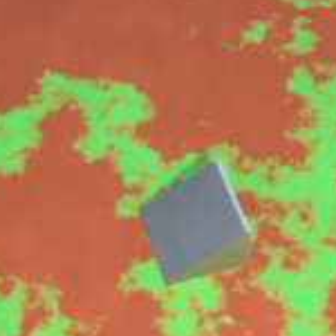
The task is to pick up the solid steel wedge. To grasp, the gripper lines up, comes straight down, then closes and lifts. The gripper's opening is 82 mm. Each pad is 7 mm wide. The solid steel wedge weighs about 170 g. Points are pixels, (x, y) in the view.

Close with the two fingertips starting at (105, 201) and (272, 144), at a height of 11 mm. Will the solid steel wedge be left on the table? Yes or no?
Yes
